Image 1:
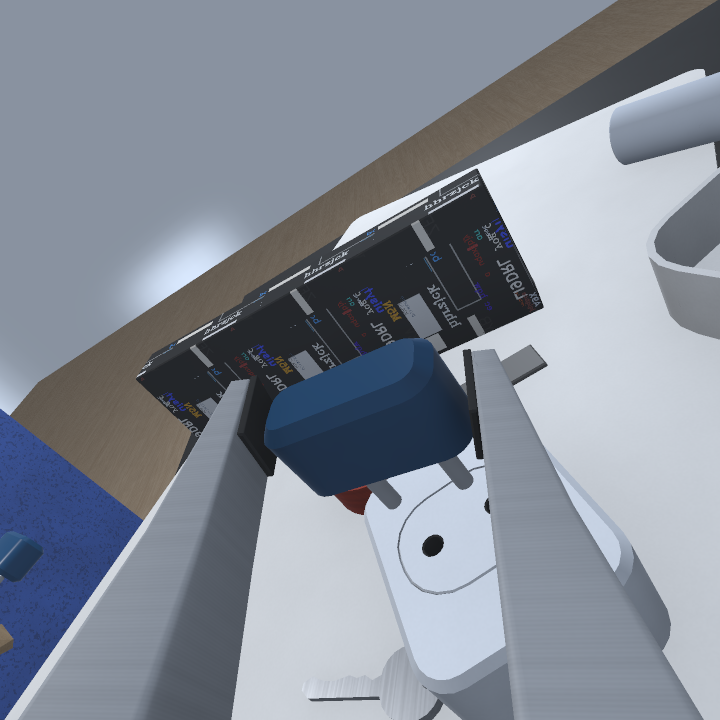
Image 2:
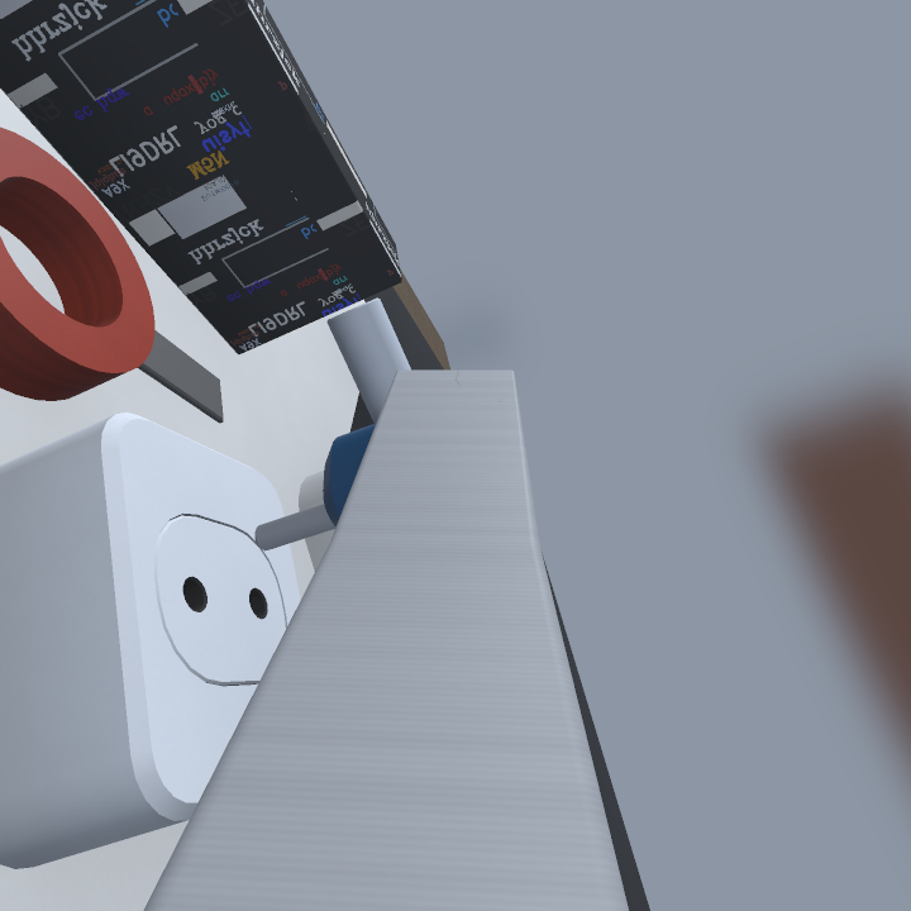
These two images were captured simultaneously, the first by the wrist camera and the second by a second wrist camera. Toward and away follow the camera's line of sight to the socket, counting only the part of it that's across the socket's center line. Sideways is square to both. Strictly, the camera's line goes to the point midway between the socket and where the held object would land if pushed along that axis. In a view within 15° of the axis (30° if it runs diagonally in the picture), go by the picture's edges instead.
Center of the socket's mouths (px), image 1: (464, 524)

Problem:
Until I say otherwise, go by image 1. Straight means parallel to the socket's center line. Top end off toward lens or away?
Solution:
toward

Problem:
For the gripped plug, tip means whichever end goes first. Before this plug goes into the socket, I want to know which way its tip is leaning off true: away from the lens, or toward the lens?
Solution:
Away from the lens
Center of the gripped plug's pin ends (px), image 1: (429, 493)
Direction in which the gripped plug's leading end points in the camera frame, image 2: [-0.93, 0.31, 0.22]

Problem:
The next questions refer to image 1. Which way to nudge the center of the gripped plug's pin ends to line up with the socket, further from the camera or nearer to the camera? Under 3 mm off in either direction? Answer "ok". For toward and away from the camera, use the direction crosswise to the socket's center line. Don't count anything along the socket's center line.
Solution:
ok
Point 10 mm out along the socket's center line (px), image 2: (277, 581)
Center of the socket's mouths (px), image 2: (229, 599)
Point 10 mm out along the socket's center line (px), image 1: (445, 501)

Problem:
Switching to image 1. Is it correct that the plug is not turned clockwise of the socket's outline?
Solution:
No

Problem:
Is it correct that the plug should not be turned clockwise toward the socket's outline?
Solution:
Yes
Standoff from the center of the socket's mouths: 14.2 mm
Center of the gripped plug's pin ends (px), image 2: (291, 567)
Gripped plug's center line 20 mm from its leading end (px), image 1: (386, 443)

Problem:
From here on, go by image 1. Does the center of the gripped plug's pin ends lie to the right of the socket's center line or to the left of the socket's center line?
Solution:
Left

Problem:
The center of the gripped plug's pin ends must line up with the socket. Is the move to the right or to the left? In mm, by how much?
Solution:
1.8 mm right
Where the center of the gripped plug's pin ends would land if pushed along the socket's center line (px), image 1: (456, 526)
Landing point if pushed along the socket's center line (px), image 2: (221, 593)
